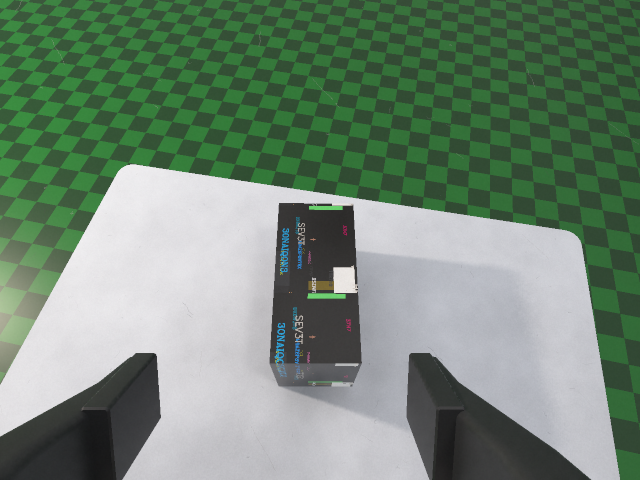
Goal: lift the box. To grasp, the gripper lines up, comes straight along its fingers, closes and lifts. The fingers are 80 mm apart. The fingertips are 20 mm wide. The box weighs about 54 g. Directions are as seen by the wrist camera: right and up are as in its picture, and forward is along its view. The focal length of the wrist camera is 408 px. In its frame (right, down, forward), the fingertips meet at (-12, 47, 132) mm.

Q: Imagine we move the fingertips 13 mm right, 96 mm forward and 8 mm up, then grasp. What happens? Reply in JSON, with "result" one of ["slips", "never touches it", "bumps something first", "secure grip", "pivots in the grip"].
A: {"result": "secure grip"}

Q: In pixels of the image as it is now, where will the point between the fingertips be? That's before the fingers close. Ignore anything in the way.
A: (321, 309)

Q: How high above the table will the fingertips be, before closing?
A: 32 mm
